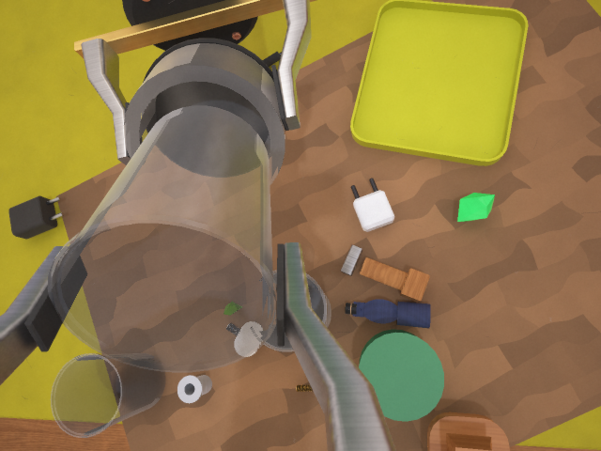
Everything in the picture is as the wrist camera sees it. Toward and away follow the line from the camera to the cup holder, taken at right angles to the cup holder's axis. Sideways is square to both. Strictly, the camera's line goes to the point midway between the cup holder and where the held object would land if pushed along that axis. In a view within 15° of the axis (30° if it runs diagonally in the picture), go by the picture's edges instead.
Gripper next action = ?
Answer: Shift the gripped beaker 0.28 cm left. Then push it straight in.
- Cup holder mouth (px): (206, 145)
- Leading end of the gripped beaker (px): (207, 164)
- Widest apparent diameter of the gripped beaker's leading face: 127 px
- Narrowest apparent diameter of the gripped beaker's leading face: 106 px
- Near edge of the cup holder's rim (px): (222, 85)
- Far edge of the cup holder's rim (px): (192, 196)
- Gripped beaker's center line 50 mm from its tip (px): (187, 238)
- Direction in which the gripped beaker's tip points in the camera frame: [-0.04, -0.61, 0.79]
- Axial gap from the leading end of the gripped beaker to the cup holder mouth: 1.78 cm
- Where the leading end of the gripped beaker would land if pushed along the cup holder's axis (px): (212, 145)
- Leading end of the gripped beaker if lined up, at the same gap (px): (200, 164)
